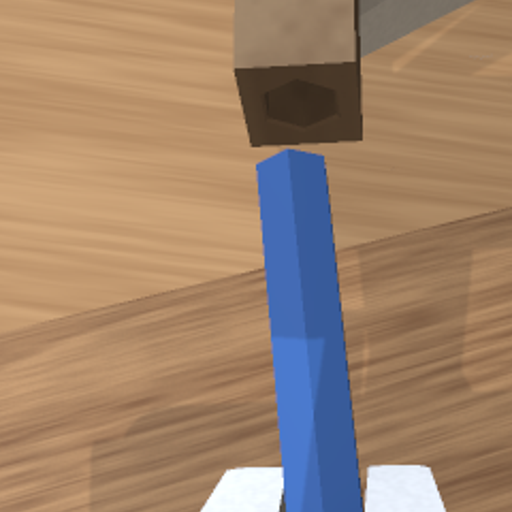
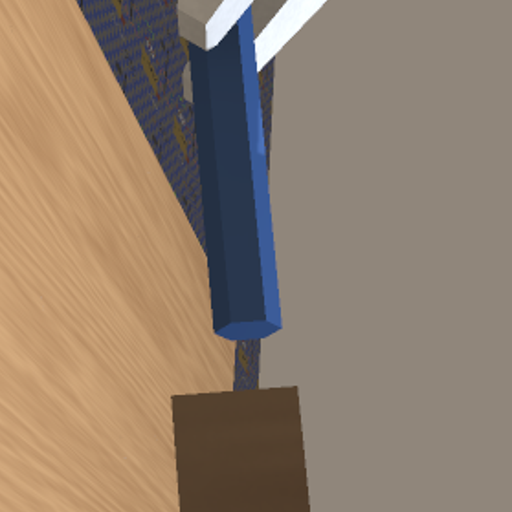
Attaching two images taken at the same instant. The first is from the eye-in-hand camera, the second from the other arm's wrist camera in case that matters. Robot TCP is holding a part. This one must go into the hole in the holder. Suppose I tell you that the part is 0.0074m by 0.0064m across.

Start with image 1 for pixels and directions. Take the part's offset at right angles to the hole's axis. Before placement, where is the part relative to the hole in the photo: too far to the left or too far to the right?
It's too far to the left.
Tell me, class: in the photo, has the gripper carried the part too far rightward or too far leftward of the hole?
It has carried it too far leftward.
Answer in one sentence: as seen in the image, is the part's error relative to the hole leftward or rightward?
Its error is leftward.
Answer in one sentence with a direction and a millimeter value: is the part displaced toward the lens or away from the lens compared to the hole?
It is displaced 2.1 mm toward the lens.
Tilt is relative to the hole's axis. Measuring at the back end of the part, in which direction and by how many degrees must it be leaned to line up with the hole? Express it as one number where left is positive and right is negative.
+5°
